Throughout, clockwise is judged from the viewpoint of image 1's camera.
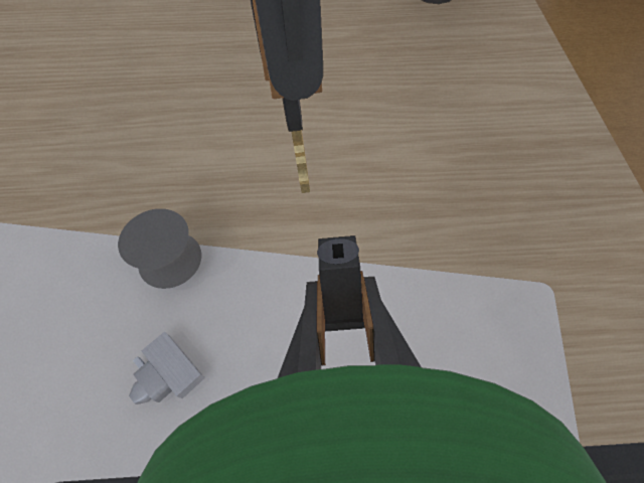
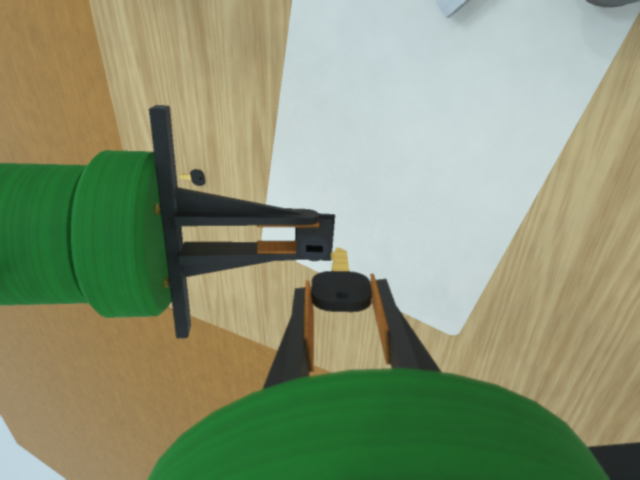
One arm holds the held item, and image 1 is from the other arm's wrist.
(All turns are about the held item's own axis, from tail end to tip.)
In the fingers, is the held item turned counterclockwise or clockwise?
Clockwise

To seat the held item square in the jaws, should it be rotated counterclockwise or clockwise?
Counterclockwise

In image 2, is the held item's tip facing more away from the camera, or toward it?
Away
